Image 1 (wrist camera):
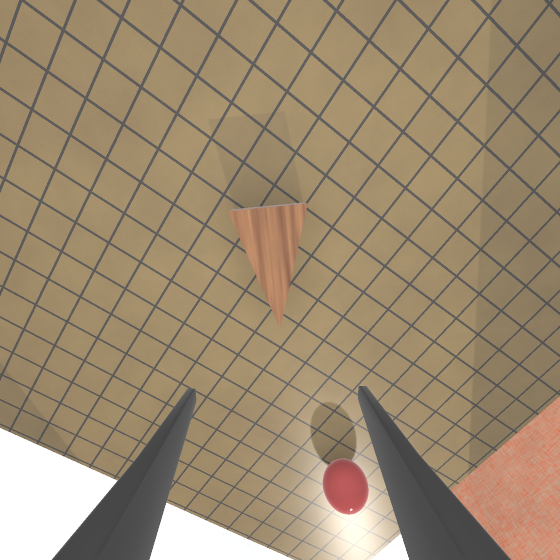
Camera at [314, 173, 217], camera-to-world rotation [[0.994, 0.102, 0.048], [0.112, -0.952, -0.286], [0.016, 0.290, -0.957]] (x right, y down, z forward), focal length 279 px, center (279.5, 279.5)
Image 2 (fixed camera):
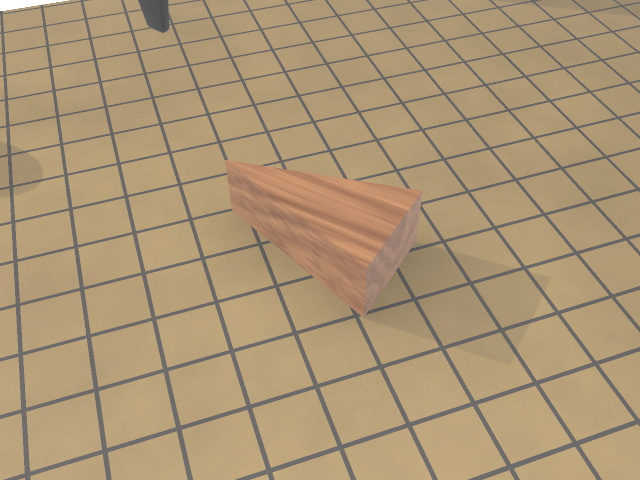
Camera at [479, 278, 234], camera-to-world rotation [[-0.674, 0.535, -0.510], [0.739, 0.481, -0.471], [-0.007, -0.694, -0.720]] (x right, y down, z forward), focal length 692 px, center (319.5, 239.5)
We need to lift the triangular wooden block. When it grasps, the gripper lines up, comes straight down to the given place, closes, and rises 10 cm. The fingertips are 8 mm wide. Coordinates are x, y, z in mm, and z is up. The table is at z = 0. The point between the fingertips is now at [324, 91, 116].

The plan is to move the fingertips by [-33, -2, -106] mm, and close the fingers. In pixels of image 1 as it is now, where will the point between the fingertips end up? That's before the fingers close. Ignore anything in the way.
[234, 300]

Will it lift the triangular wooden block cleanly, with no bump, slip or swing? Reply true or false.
false
